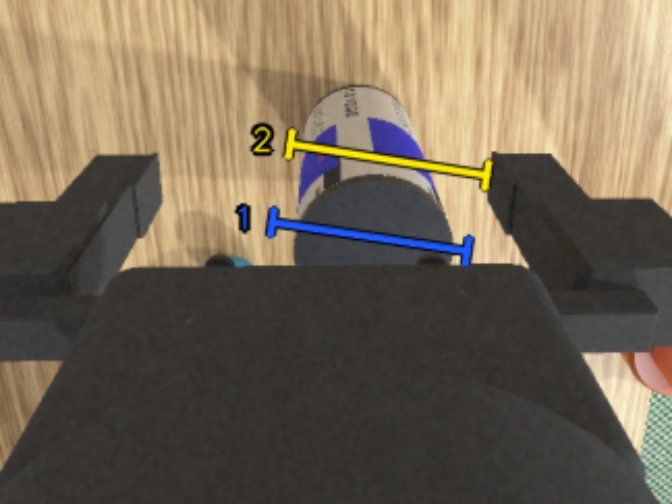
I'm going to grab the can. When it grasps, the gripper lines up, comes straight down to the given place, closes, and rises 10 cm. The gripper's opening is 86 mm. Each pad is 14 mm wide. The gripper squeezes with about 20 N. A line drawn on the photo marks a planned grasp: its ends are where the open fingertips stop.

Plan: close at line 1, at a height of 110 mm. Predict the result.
It's held firmly, and lifts cleanly.
